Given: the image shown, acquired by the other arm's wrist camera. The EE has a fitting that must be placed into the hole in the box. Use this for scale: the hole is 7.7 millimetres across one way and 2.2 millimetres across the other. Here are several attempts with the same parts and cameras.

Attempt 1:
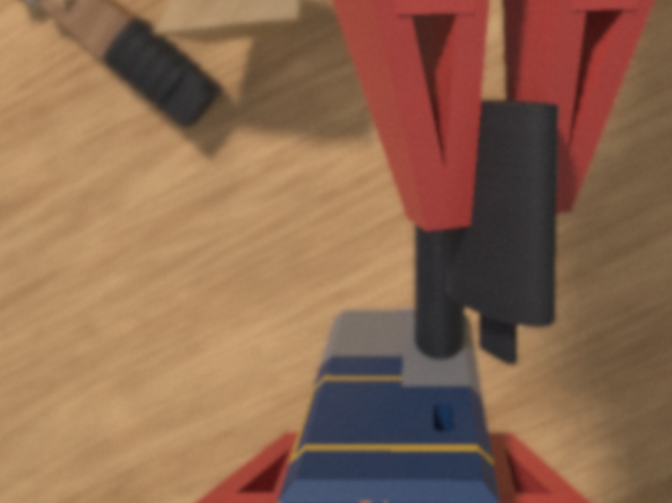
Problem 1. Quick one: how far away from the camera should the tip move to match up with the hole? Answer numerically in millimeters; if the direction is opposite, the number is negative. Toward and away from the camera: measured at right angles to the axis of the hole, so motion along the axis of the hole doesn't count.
2.7
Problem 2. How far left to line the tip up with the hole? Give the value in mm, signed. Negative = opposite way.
5.6
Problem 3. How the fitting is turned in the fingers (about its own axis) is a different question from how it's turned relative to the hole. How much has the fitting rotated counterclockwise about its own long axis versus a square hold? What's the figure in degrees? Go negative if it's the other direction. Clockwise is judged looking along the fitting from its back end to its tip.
0
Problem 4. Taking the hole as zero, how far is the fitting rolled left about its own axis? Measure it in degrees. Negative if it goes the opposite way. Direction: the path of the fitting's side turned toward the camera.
-25
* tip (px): (497, 355)
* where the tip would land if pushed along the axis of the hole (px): (495, 429)

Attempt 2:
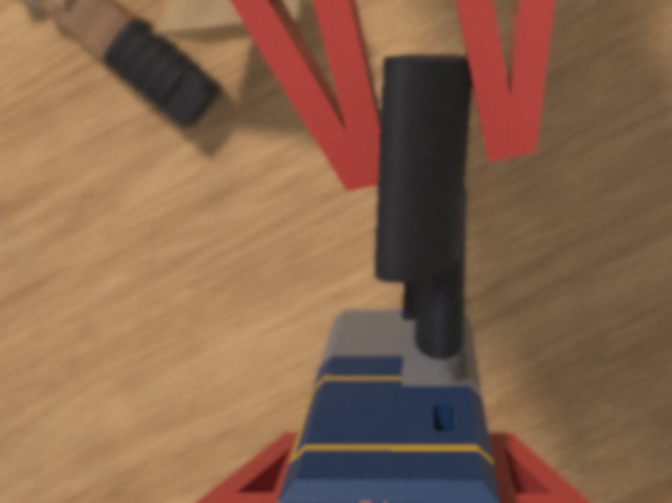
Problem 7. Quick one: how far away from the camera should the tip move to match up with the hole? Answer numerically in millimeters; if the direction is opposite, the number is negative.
1.4
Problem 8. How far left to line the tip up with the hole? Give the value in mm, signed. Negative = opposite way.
-2.9
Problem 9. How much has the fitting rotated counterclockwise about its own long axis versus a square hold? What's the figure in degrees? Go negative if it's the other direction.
-18
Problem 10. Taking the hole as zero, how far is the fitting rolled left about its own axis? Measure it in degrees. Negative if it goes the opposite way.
18
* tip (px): (416, 311)
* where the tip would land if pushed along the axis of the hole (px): (416, 422)

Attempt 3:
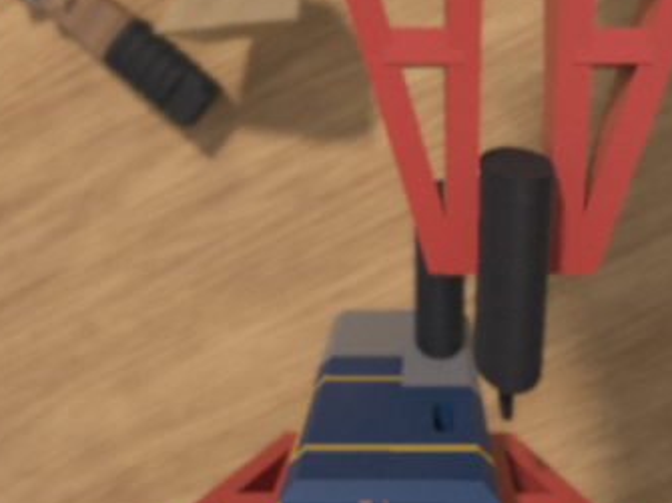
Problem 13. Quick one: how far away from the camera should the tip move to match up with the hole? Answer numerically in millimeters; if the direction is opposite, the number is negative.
3.3
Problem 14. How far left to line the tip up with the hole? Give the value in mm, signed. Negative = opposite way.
6.5
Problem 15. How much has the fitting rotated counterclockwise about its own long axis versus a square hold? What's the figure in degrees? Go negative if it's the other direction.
0
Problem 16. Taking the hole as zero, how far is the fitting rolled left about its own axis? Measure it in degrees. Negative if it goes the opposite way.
0
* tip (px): (504, 407)
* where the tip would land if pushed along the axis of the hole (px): (504, 431)

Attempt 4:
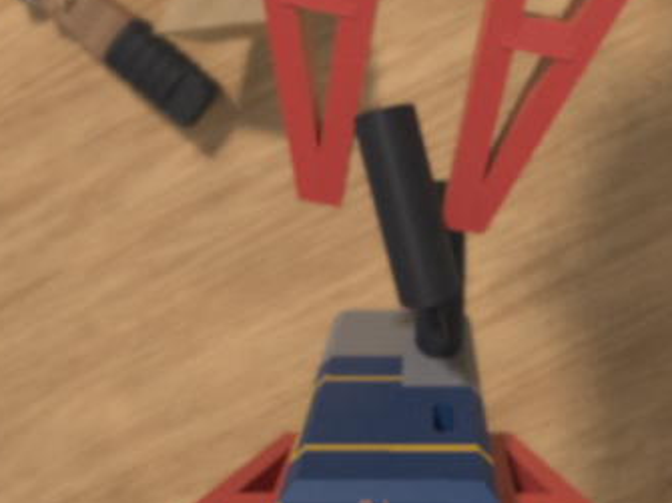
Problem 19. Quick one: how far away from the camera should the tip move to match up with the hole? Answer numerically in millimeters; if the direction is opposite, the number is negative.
-3.9
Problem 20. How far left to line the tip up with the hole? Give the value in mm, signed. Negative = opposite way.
-0.2
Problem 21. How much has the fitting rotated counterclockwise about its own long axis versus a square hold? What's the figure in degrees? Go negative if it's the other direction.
-3
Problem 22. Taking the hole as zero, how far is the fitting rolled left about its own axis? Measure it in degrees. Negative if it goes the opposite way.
0
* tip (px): (442, 341)
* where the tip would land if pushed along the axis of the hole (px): (441, 403)

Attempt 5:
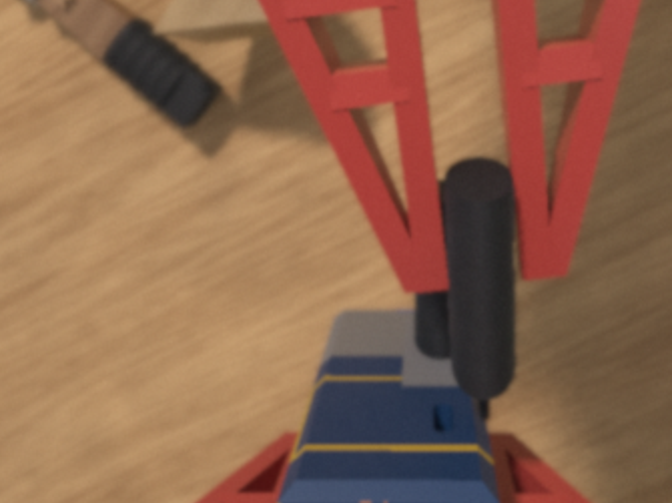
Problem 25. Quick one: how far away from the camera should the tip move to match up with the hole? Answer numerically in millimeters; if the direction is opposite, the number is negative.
-1.5
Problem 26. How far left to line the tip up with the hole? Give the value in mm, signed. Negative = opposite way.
4.4
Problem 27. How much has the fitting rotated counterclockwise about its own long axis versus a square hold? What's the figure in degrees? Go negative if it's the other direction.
-2
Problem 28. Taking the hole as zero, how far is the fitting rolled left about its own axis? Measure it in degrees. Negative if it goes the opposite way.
2
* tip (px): (484, 406)
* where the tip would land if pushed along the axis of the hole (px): (484, 412)

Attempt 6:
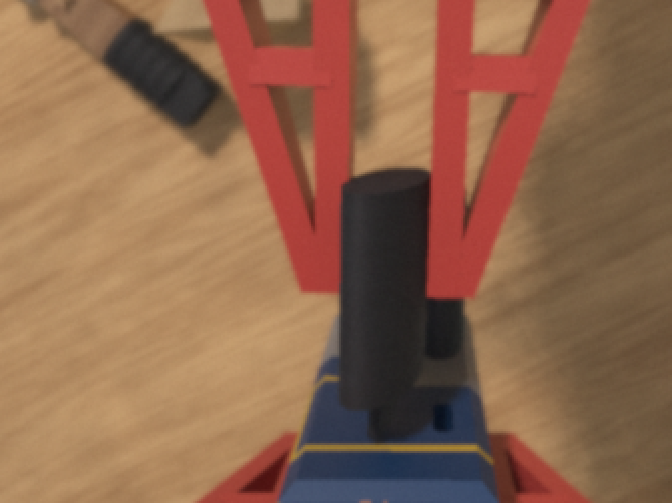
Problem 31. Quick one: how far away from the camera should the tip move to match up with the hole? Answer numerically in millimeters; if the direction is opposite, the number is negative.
4.8
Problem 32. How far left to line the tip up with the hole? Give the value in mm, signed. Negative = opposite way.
-6.5
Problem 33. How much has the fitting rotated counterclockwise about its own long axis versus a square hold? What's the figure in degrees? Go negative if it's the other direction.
-16
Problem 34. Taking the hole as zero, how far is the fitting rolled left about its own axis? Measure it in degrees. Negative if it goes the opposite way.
16
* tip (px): (382, 427)
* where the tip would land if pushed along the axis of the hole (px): (382, 436)

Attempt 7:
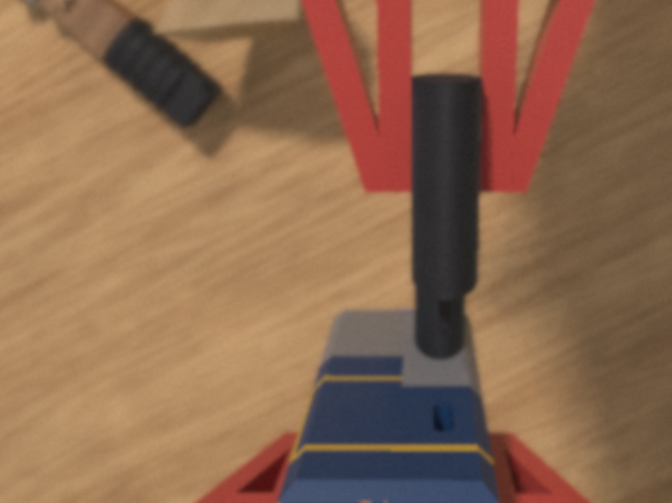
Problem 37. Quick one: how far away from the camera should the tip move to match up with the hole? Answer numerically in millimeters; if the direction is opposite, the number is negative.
0.0
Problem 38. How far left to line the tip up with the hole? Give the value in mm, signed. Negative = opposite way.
0.0
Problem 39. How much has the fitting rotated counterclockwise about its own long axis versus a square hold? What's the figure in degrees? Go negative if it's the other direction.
0
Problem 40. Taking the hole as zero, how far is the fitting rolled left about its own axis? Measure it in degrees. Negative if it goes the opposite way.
0
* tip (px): (444, 325)
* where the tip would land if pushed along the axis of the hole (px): (443, 417)

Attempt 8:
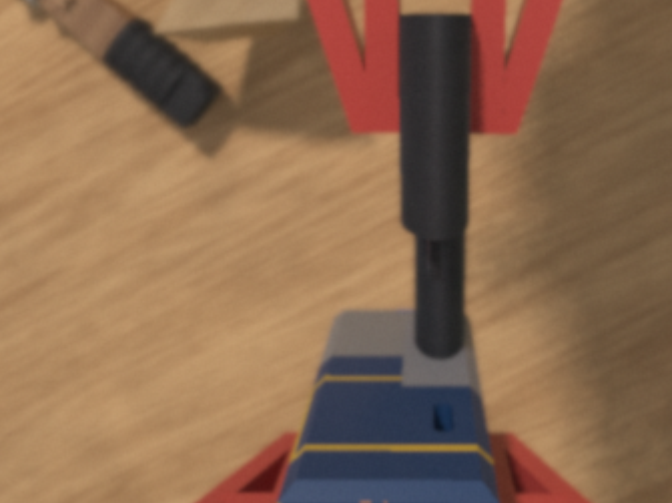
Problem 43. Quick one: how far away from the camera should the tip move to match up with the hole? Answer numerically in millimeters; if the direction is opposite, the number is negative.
0.5
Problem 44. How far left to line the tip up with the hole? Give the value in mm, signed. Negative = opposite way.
-1.1
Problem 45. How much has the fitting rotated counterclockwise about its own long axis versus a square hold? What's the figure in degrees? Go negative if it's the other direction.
3
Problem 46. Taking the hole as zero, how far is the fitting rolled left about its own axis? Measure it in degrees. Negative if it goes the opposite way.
-2
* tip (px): (433, 272)
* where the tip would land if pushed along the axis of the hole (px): (432, 419)
